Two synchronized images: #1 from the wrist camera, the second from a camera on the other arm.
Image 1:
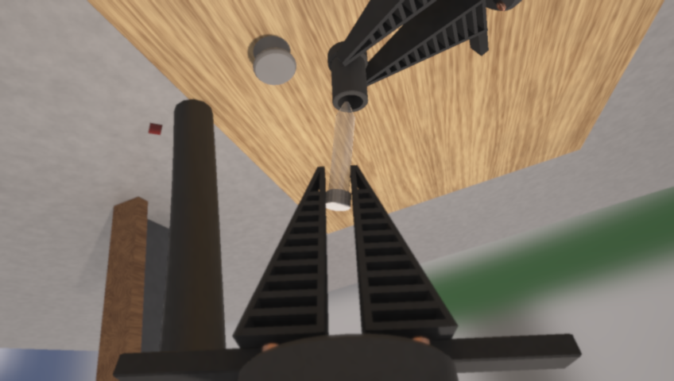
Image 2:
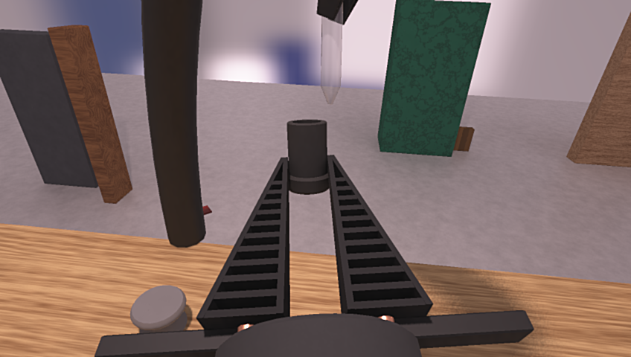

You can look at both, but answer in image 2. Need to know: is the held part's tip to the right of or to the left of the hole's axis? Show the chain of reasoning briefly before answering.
Tip at (330, 104), hole at (306, 121)
Gap along the axis ≈ 7.2 mm
Pushed straight in, it lands at (330, 121)
Its miss has a component of 23.5 px to the right
Scale that way ≈ 2.35 px/mm
Offset = 23.5 / 2.35 = 10.0 mm
Final answer: Right
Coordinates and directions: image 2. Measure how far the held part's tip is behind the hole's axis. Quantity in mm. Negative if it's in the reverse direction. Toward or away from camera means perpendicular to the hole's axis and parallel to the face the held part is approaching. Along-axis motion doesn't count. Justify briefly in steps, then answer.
Image 2: tip at (330, 104), hole at (306, 121)
Image 1: tip at (346, 103), hole at (350, 102)
Let g be the gap along the axis, d the offset away from image 2's camera, and s the offset to the right in image 2
s ≈ 10.0 mm
In image 2 it looks 6.9 mm out along the axis: 0.99 g + 0.12 d = 6.9
In image 1 it looks -1.7 mm across the axis (right is positive): -0.95 d - 0.3 s = -1.7
Solving: g = 7.1 mm, d = -1.4 mm
Final answer: -1.4
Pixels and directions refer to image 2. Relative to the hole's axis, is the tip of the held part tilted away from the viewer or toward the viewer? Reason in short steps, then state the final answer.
If it were straight, the held part would be seen about 86° from end-on
It's seen about 93° from end-on
Its tail end leans 93 - 86 = 7° away from the viewer, so its tip points toward the viewer
Final answer: Toward
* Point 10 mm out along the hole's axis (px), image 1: (351, 120)
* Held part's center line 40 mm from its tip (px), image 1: (339, 185)
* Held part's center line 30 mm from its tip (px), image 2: (331, 27)
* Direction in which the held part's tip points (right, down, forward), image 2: [-0.02, 0.99, 0.17]
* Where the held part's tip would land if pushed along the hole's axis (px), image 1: (345, 89)
